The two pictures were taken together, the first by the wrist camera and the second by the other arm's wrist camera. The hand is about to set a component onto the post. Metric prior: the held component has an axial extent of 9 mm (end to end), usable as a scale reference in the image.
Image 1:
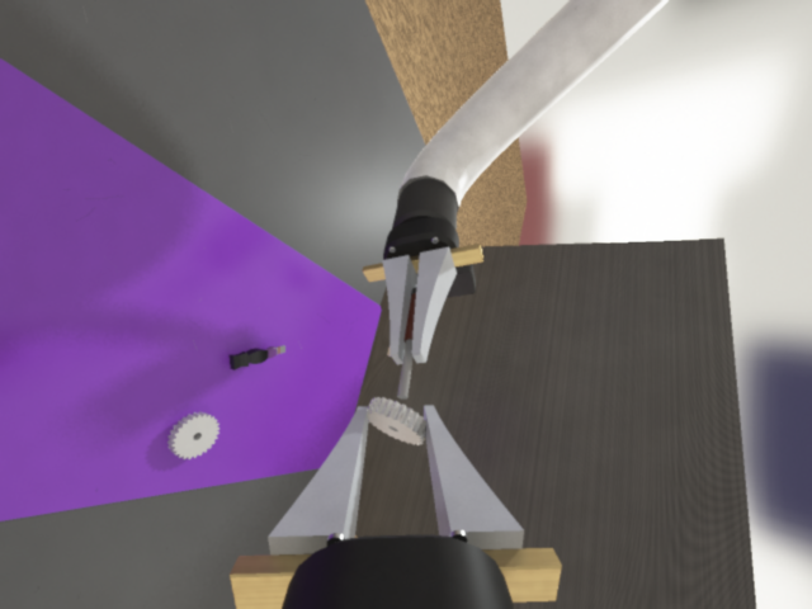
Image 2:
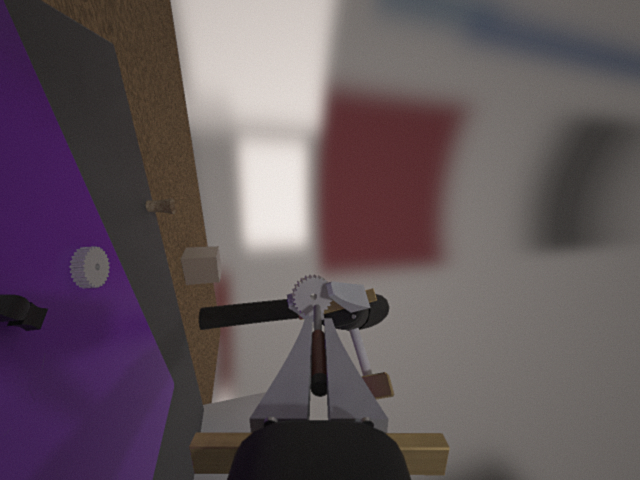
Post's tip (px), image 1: (402, 397)
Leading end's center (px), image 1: (399, 414)
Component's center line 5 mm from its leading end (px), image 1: (396, 422)
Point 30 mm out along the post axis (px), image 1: (393, 453)
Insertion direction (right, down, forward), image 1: [0.15, -0.79, 0.60]
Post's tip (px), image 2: (317, 307)
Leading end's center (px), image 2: (313, 296)
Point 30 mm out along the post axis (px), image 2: (316, 291)
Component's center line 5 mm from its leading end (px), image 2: (312, 294)
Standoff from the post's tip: 0.8 cm
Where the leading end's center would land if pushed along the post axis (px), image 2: (313, 300)
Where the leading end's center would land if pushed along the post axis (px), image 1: (401, 401)

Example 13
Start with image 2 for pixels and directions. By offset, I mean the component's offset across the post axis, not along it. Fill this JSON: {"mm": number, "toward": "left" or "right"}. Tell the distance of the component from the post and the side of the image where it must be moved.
{"mm": 3, "toward": "right"}

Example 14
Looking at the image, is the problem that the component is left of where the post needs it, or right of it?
It's left of it.

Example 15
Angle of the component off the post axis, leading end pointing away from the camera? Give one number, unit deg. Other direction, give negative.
-5.5

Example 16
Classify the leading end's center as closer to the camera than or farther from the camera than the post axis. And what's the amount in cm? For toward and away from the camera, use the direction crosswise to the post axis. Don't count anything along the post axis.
Closer, 0.6 cm

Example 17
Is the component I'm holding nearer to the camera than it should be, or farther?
It's nearer than it should be.

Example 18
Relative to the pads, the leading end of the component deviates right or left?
Right

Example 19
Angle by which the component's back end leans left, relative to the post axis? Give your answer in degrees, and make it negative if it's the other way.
+14.7

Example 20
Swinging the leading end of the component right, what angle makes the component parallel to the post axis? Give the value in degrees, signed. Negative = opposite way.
-14.7
